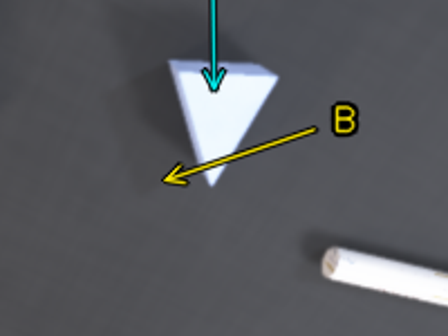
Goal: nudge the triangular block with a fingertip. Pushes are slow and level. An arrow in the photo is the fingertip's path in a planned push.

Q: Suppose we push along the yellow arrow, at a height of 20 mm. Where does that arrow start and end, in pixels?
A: From [314, 129] to [165, 180]

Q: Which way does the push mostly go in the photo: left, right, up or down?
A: left

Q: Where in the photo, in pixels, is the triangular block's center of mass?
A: [215, 105]

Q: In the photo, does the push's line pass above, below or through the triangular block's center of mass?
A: Below it

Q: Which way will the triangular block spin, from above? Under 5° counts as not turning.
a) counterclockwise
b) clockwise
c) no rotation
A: b
